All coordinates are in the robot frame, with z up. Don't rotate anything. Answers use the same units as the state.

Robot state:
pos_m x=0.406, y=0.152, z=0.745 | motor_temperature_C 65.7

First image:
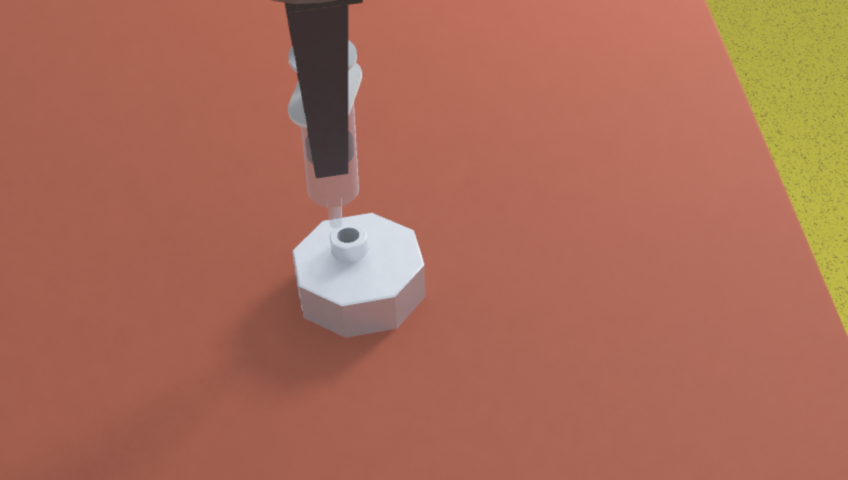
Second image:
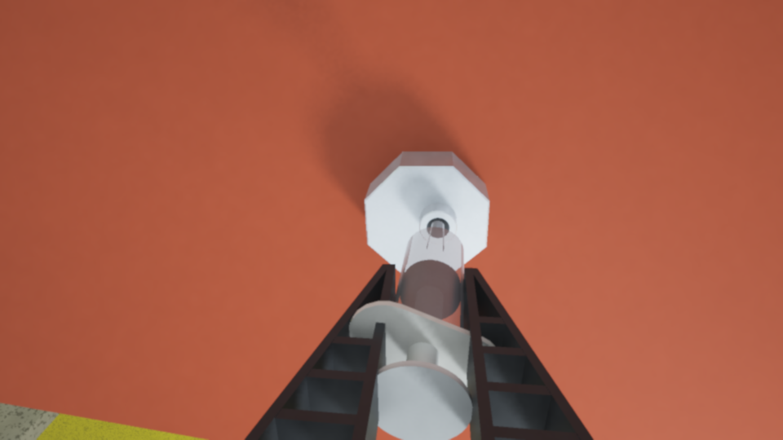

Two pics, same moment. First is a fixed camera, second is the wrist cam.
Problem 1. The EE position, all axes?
x=0.406, y=0.152, z=0.745
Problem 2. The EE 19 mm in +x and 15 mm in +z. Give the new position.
x=0.425, y=0.152, z=0.760
